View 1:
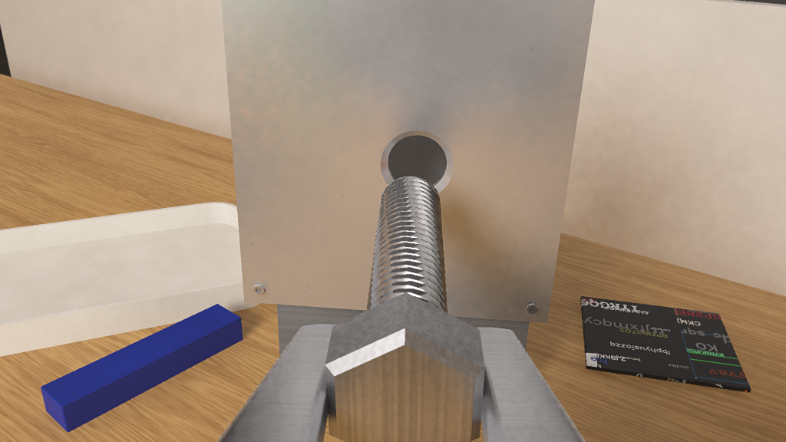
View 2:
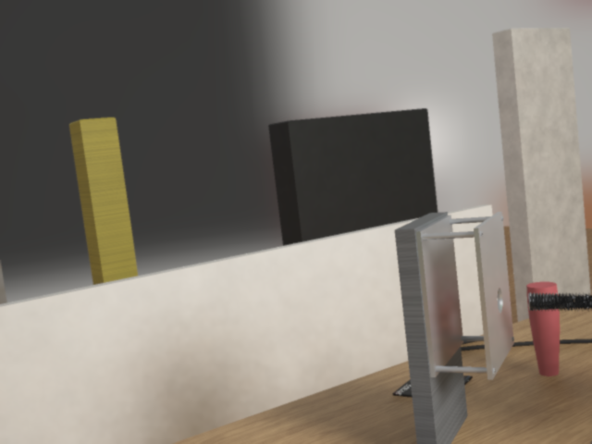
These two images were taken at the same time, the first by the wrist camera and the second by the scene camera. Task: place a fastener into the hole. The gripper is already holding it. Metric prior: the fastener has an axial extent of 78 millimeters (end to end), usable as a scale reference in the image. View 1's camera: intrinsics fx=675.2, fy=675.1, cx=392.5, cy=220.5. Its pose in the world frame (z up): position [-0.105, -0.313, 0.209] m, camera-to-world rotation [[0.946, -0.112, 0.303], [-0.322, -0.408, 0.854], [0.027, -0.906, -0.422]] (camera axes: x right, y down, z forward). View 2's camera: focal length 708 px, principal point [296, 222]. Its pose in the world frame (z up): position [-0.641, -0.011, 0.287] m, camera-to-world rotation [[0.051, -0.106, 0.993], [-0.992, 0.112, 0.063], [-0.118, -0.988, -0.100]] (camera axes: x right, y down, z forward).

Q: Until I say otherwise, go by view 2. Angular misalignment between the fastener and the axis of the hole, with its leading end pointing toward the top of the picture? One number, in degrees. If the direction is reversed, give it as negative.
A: 0.6
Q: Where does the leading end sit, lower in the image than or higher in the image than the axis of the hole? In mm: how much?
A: Lower, 1.5 mm
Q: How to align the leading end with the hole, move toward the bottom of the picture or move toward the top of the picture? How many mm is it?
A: Up, 1.5 mm
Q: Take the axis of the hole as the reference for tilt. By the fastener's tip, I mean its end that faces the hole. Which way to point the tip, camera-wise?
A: Away from the camera.
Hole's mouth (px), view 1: [416, 165]
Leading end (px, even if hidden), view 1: [410, 202]
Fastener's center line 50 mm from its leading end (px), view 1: [407, 308]
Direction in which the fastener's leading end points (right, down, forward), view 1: [0.04, -0.44, 0.90]
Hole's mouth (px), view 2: [500, 300]
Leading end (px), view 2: [529, 301]
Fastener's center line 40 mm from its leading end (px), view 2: [580, 301]
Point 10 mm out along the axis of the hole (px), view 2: [511, 300]
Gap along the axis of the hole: 24.3 mm
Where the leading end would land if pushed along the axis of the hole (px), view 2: [500, 302]
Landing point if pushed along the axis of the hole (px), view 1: [415, 170]
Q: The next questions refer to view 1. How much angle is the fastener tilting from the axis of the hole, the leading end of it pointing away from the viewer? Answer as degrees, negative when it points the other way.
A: -1.1
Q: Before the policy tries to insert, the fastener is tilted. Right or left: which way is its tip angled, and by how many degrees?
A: Left, 3.0 degrees
